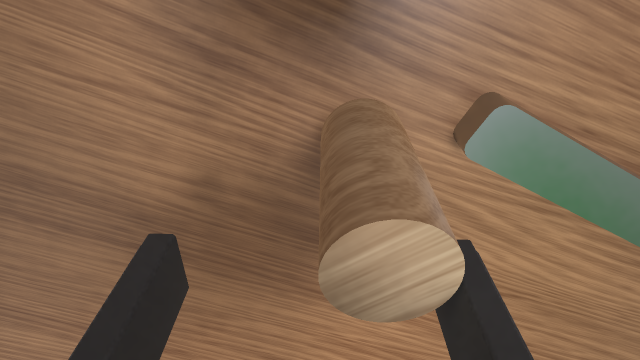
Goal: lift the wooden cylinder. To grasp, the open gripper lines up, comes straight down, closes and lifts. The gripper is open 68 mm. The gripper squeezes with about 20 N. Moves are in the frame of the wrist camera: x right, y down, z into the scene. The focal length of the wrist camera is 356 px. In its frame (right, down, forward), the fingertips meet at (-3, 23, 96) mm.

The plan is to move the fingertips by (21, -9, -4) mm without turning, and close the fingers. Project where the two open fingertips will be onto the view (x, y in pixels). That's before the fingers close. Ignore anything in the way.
(259, 232) and (522, 237)

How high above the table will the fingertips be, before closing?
53 mm

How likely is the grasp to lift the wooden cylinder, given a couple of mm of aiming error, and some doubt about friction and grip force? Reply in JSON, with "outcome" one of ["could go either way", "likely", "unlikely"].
{"outcome": "likely"}

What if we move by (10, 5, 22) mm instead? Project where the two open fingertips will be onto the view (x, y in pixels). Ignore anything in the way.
(239, 262) and (445, 266)

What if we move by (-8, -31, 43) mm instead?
(205, 157) and (379, 161)

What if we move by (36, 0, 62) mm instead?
(319, 229) and (472, 232)

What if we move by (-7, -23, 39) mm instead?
(205, 177) and (384, 180)

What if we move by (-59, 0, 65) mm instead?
(108, 229) and (259, 232)
